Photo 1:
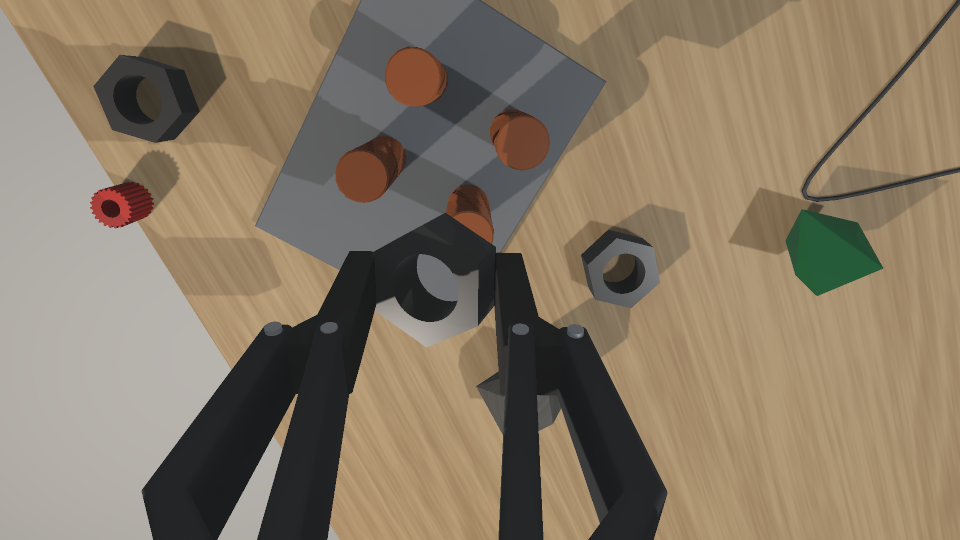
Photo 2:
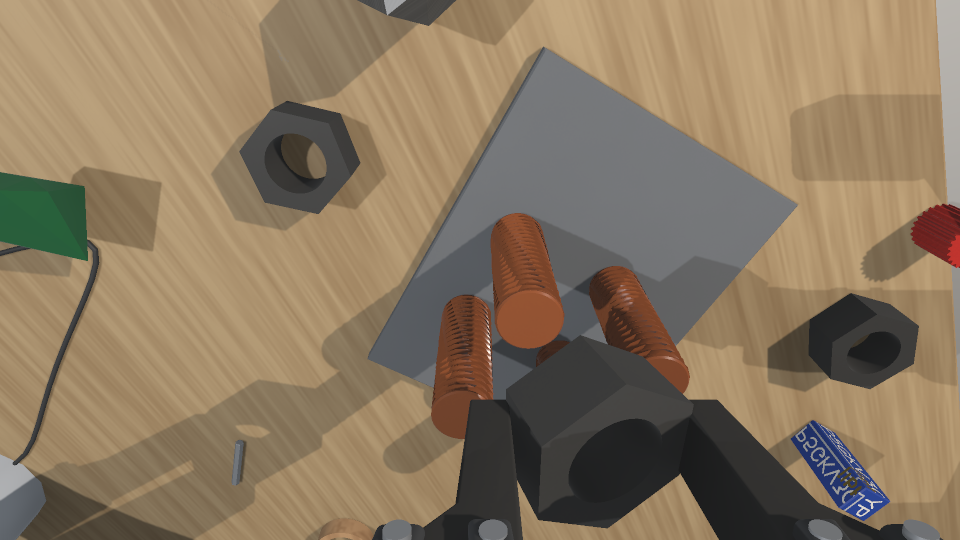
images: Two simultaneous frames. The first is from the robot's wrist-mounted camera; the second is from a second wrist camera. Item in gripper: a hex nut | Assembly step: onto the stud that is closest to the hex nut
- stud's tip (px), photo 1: (468, 236)
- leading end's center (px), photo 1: (446, 270)
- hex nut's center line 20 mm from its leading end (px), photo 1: (425, 288)
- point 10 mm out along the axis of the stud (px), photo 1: (468, 242)
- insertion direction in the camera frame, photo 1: [-0.02, -0.31, 0.95]
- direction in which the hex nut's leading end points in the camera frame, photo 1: [0.31, -0.30, 0.90]
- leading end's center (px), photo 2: (573, 406)
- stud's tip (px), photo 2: (529, 321)
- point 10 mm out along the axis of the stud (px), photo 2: (532, 338)
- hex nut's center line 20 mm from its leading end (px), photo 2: (615, 460)
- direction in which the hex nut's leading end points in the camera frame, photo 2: [-0.33, -0.42, 0.85]
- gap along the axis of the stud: 44.1 mm
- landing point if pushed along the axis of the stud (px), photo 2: (553, 317)
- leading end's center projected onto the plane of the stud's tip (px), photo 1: (450, 239)

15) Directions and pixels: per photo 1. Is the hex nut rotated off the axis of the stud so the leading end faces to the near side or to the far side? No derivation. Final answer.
near side

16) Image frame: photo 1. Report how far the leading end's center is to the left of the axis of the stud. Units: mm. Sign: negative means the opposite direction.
7.8

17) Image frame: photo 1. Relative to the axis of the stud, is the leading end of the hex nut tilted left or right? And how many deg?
right, 19°

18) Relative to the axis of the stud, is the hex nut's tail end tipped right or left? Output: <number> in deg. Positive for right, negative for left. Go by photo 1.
-19

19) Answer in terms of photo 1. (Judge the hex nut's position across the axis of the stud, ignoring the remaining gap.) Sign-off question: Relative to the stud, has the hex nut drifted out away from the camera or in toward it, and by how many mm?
Out away from the camera, 2.2 mm

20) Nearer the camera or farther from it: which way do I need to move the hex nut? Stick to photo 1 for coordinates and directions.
Nearer the camera.

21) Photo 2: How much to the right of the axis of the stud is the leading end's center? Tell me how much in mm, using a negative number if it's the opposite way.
8.1
